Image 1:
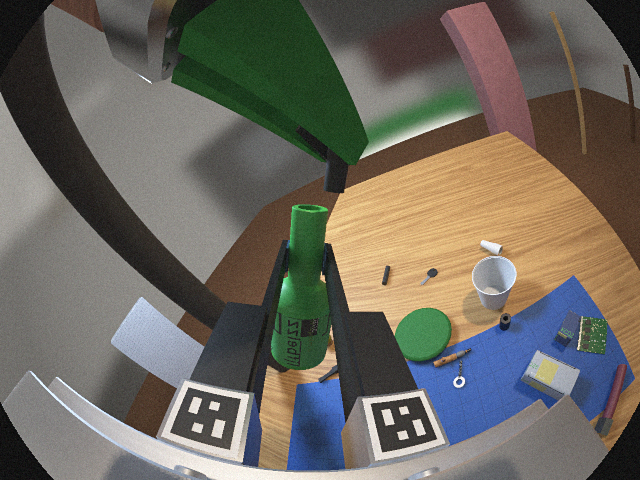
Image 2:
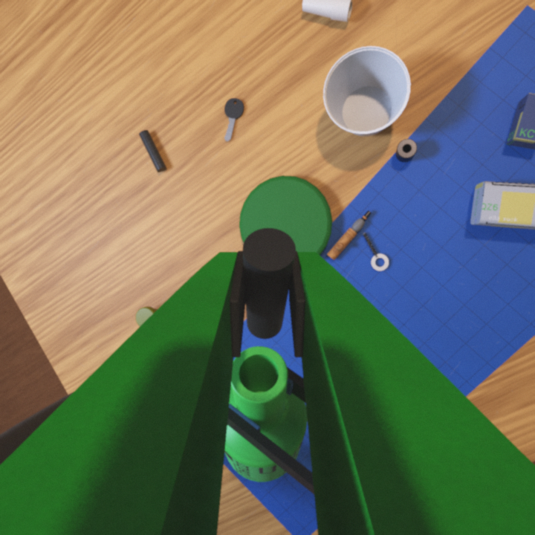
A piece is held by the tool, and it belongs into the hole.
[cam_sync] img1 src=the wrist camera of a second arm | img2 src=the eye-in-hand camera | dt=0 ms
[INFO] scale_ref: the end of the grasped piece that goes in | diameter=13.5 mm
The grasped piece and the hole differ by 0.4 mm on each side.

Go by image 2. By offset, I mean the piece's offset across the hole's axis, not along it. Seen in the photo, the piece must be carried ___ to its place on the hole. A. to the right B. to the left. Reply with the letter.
B

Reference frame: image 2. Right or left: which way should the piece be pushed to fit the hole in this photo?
It should be pushed to the left.

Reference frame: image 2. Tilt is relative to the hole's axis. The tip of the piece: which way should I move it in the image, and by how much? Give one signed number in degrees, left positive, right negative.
-2°

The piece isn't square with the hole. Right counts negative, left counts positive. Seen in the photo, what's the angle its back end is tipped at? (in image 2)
-2°

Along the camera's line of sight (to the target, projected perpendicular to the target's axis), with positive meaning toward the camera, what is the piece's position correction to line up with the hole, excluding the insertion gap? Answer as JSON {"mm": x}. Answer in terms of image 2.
{"mm": 14.9}
